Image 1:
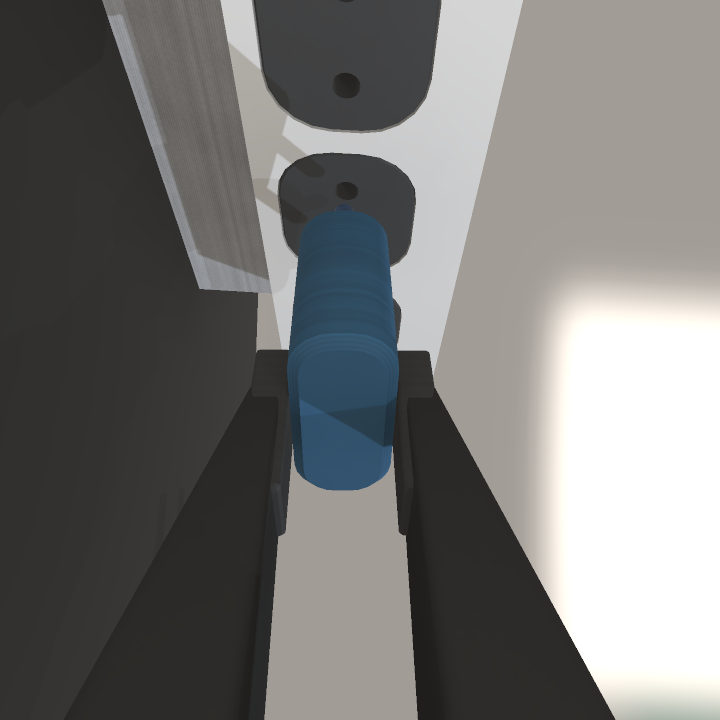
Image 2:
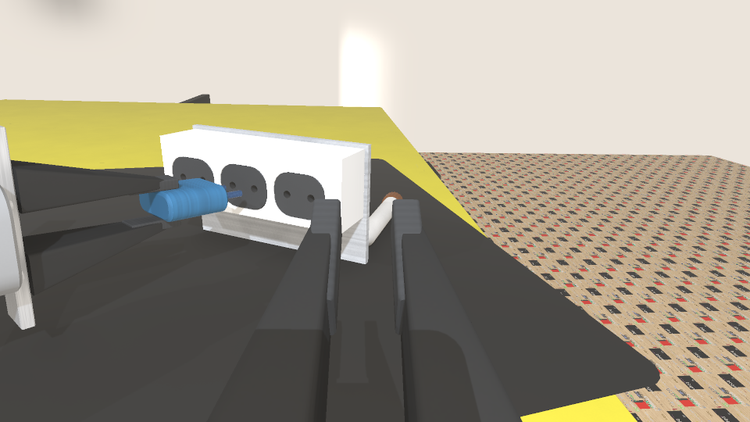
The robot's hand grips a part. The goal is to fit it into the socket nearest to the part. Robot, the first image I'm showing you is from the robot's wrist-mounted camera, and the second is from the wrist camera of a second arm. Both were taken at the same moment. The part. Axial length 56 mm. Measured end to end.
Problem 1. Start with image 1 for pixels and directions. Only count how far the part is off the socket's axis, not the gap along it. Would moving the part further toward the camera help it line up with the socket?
No

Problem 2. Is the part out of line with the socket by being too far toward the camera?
Yes

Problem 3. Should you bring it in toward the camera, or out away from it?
Out away from it

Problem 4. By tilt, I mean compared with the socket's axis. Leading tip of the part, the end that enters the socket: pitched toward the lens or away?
Away

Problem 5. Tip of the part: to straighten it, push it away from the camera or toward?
Toward

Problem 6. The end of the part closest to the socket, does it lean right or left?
It leans left.
